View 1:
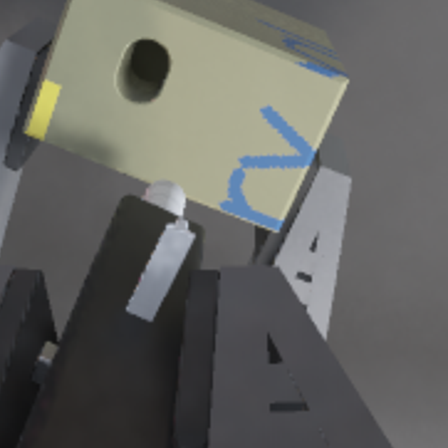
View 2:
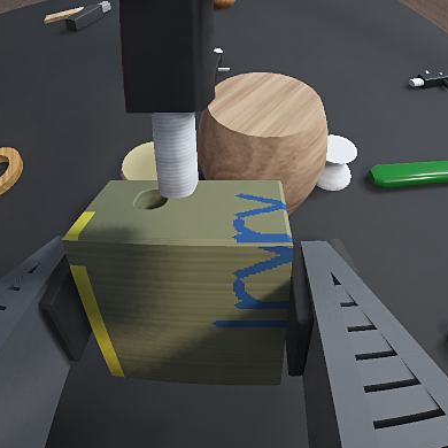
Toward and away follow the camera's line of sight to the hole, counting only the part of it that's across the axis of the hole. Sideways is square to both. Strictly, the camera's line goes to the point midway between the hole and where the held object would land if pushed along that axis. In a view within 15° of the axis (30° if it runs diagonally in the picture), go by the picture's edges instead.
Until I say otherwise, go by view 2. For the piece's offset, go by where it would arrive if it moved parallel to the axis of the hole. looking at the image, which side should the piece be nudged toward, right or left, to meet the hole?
left
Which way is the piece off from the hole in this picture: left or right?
right
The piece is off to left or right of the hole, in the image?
Right
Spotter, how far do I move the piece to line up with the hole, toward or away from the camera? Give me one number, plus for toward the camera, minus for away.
-12 mm
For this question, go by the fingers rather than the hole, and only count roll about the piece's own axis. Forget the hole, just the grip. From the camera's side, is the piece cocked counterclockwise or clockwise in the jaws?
clockwise
